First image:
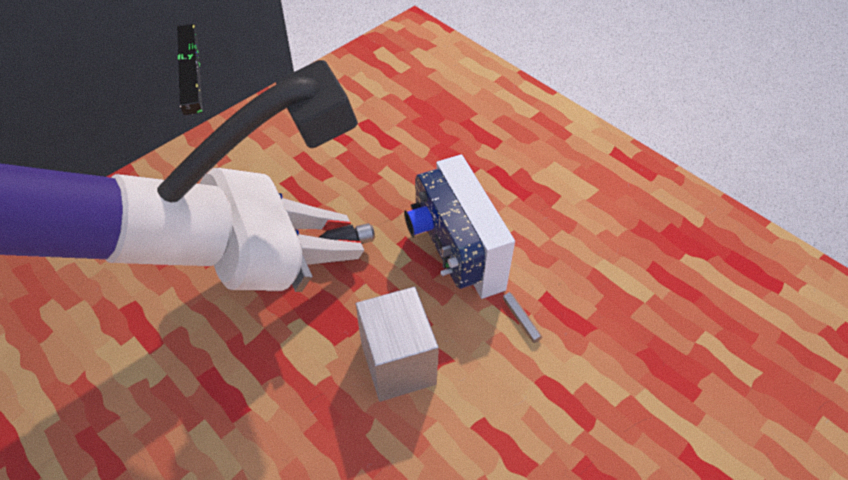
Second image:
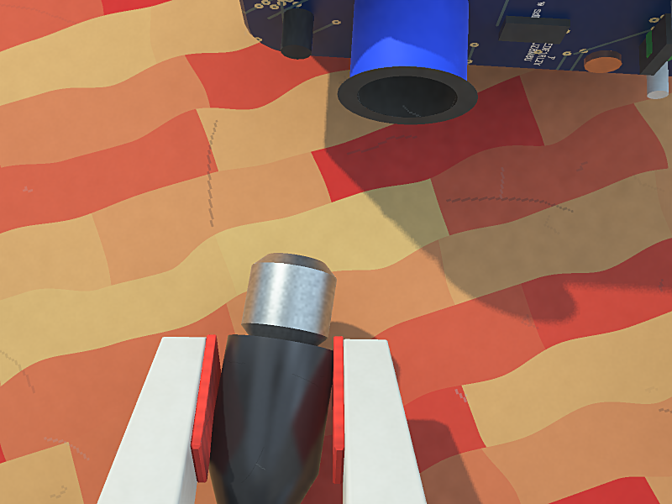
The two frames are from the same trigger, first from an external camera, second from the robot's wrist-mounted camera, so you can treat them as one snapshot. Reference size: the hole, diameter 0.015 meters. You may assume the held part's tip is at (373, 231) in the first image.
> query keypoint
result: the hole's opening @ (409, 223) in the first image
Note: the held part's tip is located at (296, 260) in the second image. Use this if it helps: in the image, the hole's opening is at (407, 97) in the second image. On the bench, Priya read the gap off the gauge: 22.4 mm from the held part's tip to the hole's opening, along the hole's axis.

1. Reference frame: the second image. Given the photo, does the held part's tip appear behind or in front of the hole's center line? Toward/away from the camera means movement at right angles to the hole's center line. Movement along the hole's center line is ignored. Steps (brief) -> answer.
The second image: leading end at (296, 260), hole at (407, 97)
The first image: leading end at (373, 231), hole at (409, 223)
Let g be the gap along the axis, d the offset away from the second image's camera, and s the offset to the right in the second image
s ≈ -15.8 mm
In the second image it looks 26.8 mm out along the axis: 0.91 g + 0.4 d + 0.03 s = 26.8
In the first image it looks -2.5 mm across the axis (down is positive): 0.6 d + 0.8 s = -2.5
Solving: g = 22.5 mm, d = 16.9 mm
So: Behind
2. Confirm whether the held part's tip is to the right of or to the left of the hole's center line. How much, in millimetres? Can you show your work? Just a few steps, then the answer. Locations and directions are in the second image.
Leading end at (296, 260), hole at (407, 97)
Gap along the axis ≈ 22.4 mm
Pushed straight in, it lands at (305, 132)
Its miss has a component of 98.4 px to the left
Scale that way ≈ 6.23 px/mm
Offset = 98.4 / 6.23 = 15.8 mm
So: 15.8 mm left
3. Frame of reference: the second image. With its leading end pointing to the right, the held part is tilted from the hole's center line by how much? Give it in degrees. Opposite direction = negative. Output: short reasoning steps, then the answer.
Leading end at (296, 260)
30 mm back along its center line: (265, 445)
If it were straight, that would be at (282, 447)
The difference has a component of 16.9 px to the left
At about 6.38 px/mm, that's 16.9 / 6.38 = 2.6 mm
Its back end leans asin(2.6 / 30) = 5° that way, so its leading end points to the right
So: 5
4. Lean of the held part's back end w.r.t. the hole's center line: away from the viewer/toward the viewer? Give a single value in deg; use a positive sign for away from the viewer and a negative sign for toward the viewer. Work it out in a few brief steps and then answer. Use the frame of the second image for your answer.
Leading end at (296, 260)
30 mm back along its center line: (265, 445)
If it were straight, that would be at (282, 447)
The difference has a component of 0.0 px toward the viewer
At about 0.53 px/mm, that's 0.0 / 0.53 = 0.0 mm
Its back end leans asin(0.0 / 30) = 0° that way
So: 0
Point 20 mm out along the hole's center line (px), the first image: (383, 232)
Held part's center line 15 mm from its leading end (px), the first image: (353, 236)
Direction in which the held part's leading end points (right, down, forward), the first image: [0.96, -0.23, 0.18]
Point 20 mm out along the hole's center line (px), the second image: (401, 226)
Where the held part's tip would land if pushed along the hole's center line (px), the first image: (401, 222)
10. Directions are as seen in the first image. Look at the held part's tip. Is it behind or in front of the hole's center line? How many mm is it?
23.0 mm behind
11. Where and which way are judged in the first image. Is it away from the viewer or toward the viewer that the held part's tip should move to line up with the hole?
Toward
